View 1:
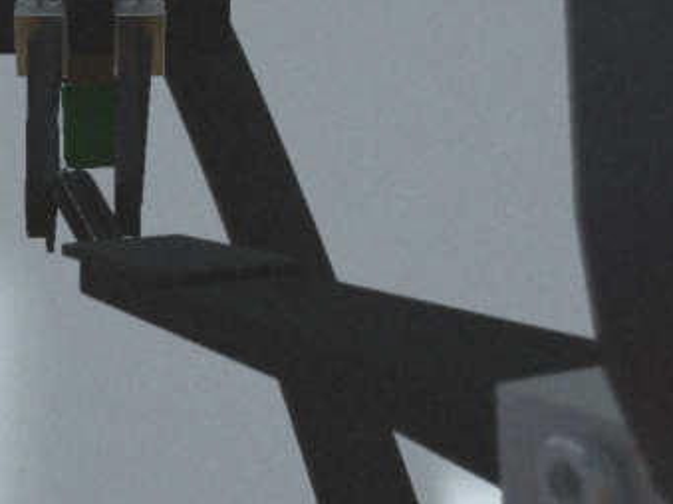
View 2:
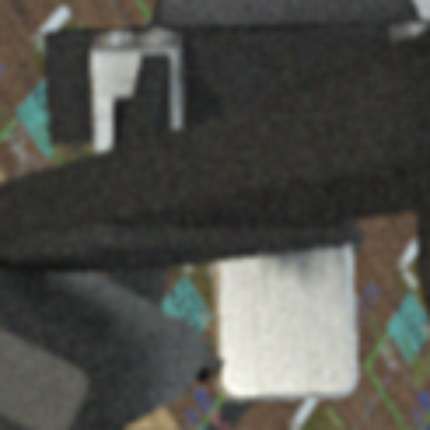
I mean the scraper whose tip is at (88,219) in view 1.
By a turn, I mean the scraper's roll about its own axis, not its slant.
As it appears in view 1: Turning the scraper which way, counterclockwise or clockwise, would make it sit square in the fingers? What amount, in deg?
29° clockwise
